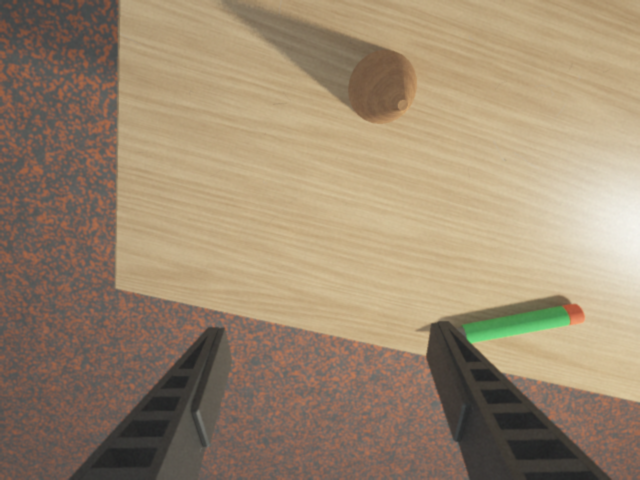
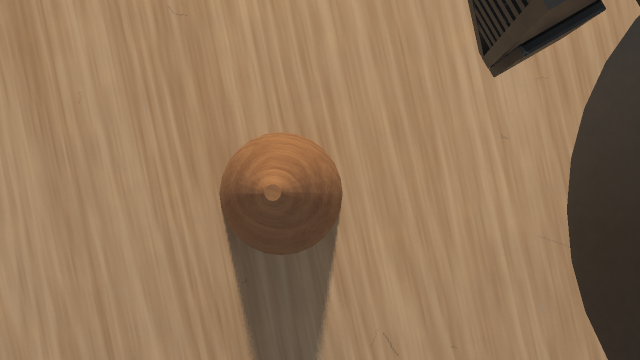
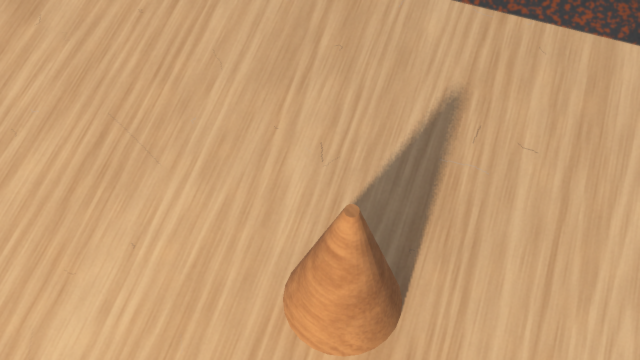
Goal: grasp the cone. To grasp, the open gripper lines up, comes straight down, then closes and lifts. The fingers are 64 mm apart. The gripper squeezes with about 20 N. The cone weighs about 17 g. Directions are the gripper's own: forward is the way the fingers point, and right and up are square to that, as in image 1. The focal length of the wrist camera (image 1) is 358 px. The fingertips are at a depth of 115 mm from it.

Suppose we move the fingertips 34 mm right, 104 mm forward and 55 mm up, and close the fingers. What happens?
It's held firmly, and lifts cleanly.
